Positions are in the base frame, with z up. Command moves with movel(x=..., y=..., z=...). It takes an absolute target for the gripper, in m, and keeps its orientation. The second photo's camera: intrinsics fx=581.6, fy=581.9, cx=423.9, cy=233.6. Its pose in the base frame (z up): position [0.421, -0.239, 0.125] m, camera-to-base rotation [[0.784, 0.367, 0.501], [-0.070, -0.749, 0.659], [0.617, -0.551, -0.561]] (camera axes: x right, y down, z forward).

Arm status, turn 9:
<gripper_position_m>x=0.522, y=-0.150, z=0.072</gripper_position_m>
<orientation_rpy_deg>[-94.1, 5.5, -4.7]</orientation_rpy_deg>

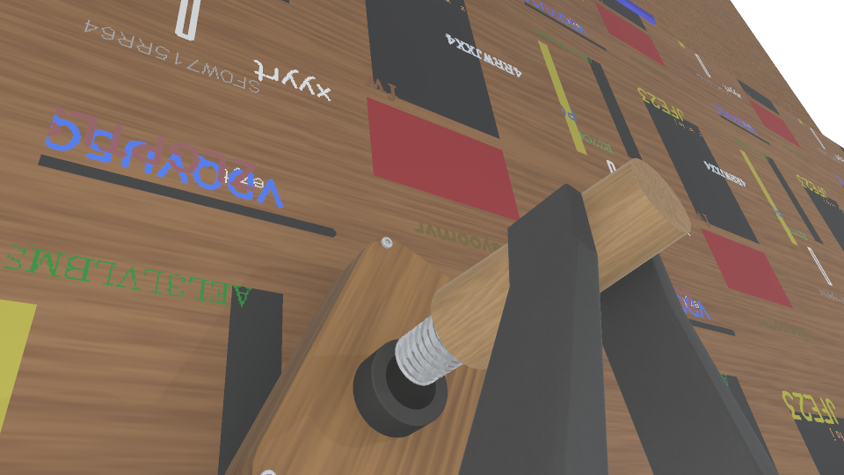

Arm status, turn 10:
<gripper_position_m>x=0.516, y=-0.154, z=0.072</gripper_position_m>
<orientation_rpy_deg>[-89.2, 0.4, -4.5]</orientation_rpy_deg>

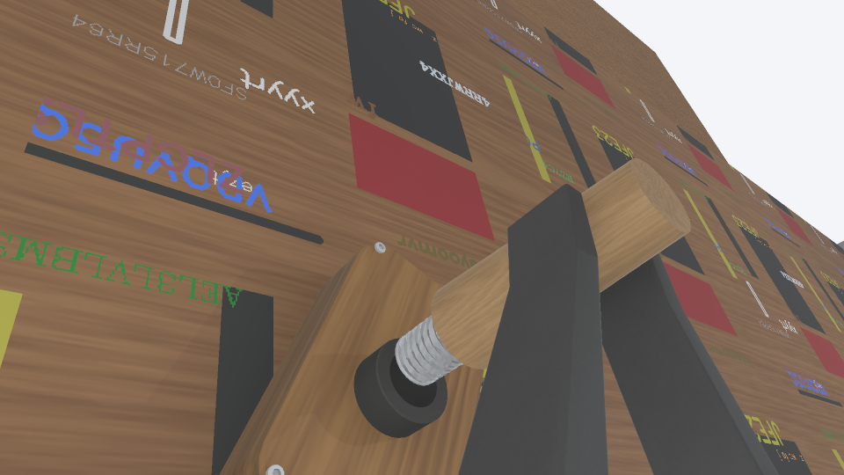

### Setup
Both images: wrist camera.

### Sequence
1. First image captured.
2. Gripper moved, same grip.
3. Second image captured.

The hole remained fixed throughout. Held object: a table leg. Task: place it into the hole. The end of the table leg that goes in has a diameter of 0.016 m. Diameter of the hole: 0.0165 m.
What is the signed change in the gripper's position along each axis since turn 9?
x=-0.006, y=-0.004, z=0.000
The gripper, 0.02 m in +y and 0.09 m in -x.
movel(x=0.426, y=-0.134, z=0.072)
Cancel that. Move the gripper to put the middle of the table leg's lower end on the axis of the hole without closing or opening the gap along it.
movel(x=0.515, y=-0.160, z=0.072)
